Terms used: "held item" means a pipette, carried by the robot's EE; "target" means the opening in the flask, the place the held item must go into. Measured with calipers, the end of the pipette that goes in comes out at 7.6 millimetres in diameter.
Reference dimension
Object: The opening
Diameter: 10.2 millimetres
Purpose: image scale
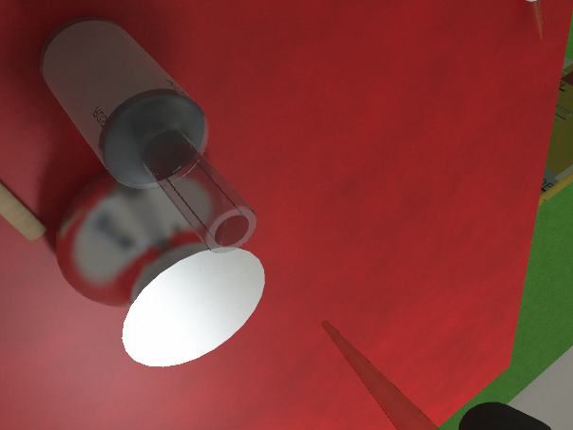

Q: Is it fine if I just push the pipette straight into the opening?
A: Not yet. Move the pipette 3 mm to the left and 1 mm further from the camera. Then guide it straight in.
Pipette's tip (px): [323, 322]
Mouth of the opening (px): [232, 230]
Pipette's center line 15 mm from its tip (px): [364, 369]
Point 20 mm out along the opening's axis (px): [271, 277]
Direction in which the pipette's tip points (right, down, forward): [-0.62, -0.55, 0.57]
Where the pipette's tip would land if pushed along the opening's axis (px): [237, 221]
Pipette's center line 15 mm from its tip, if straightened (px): [364, 369]
